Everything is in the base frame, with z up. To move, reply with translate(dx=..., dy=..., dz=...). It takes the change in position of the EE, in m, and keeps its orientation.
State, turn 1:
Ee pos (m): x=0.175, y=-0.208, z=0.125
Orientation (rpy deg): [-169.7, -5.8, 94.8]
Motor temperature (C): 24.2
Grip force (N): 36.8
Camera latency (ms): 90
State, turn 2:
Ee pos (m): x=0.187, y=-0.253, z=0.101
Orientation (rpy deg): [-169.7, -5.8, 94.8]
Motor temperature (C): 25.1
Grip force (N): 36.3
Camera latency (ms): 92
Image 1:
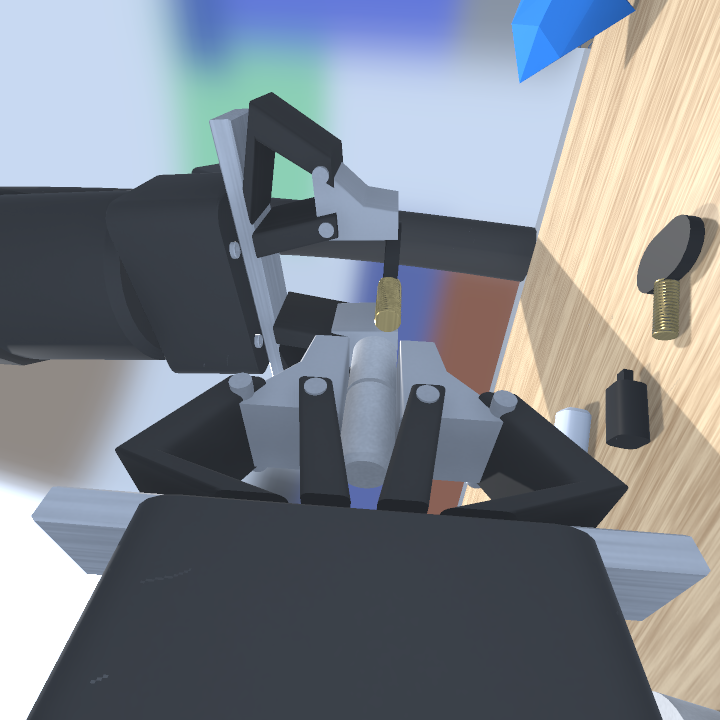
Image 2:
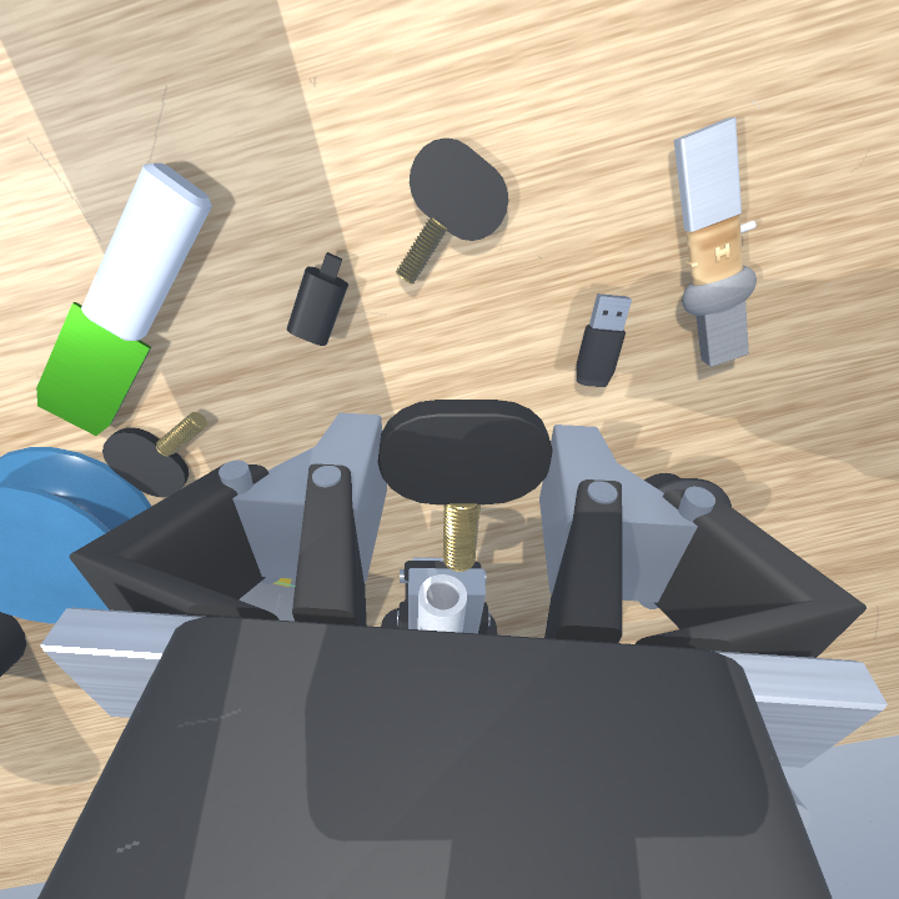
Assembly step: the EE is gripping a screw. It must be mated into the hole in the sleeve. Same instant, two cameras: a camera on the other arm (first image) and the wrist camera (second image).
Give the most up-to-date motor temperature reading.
25.1 C
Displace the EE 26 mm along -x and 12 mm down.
translate(dx=-0.026, dy=0.000, dz=-0.012)
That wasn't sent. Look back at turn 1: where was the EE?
x=0.175, y=-0.208, z=0.125
